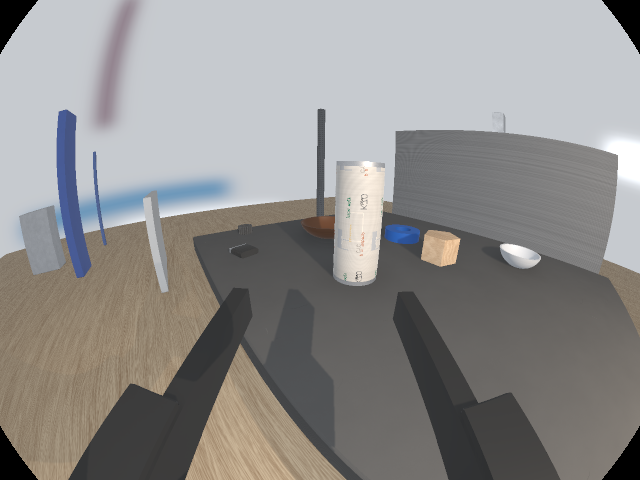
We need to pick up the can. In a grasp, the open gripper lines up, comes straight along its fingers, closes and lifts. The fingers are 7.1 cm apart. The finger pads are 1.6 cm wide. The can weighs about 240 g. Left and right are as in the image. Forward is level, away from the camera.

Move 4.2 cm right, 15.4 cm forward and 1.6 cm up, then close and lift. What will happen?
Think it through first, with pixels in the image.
Open fingertips: (327, 211) and (390, 213)
Their height above the table: 7.9 cm
Way in: clear.
The fingers overlap it by 2.1 cm from their tips.
Width at the pads: 5.1 cm
Once gripped, the pads press on it about 10° from head-on.
Weight: about 240 g
Center of mass: (358, 222)
The pads can hold that.
Answer: It's held firmly, and lifts cleanly.

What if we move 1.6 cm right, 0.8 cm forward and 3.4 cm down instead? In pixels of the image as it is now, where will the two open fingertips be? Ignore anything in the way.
(287, 344) and (405, 343)

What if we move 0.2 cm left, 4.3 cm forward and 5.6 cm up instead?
(261, 180) and (380, 182)
